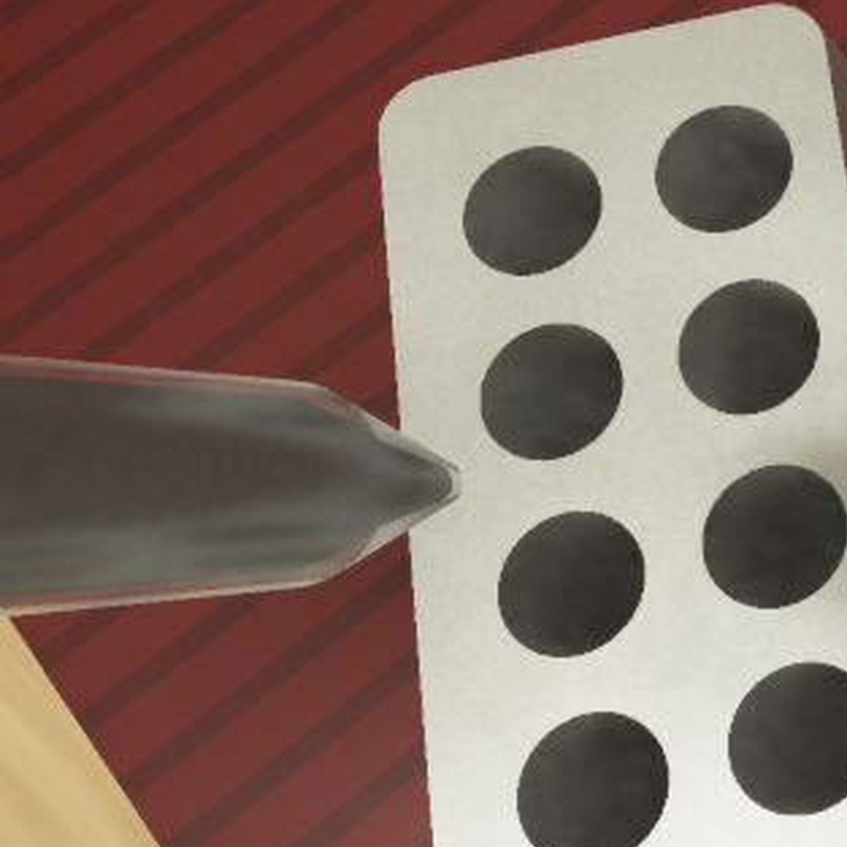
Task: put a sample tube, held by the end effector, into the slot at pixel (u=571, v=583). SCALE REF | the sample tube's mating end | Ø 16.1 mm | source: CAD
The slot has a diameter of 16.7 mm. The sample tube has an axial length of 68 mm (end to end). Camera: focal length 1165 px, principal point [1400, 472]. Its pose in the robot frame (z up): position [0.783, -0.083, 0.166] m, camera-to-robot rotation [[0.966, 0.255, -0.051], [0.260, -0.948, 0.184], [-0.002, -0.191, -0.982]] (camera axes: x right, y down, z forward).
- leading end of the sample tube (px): [441, 483]
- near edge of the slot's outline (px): [642, 596]
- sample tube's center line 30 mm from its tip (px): [49, 485]
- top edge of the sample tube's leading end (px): [445, 461]
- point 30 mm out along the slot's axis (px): [333, 550]
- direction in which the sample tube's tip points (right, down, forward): [0.01, 0.00, 1.00]
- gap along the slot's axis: 29.5 mm
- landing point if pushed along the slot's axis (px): [649, 530]
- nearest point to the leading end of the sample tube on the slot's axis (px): [338, 550]
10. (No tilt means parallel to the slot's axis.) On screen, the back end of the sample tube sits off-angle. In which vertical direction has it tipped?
Down
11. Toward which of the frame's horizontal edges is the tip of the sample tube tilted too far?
Toward the top edge
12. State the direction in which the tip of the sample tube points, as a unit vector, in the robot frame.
[-0.04, 0.18, -0.98]
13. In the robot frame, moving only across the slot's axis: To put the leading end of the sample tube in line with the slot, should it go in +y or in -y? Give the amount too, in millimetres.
-y, 8.0 mm
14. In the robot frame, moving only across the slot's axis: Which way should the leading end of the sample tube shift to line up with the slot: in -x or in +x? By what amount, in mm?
-x, 6.3 mm
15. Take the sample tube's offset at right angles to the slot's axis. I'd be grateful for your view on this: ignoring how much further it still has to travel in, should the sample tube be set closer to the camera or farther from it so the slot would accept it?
farther
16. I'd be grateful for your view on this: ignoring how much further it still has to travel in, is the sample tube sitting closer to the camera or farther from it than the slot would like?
closer
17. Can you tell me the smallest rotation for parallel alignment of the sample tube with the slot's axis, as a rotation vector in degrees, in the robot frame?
[-11, -2, 0]
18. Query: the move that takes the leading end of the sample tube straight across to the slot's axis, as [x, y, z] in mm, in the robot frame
[-6.3, -8.0, 0.0]
